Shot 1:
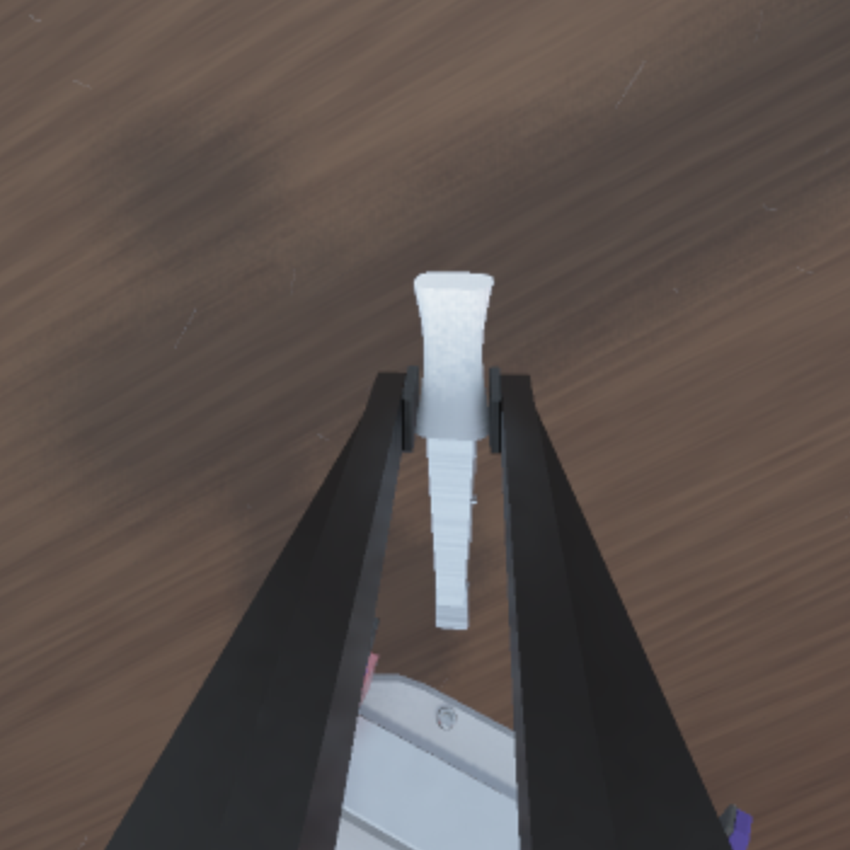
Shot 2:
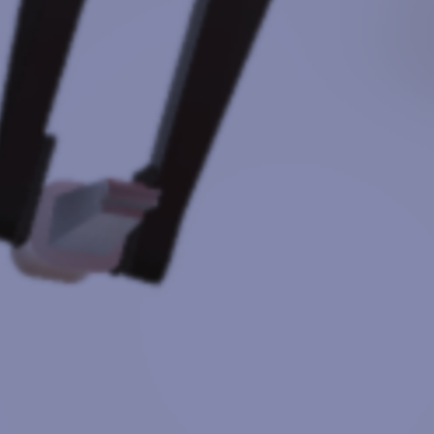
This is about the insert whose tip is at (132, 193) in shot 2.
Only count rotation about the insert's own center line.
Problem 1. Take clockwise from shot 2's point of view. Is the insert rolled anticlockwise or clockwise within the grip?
anticlockwise
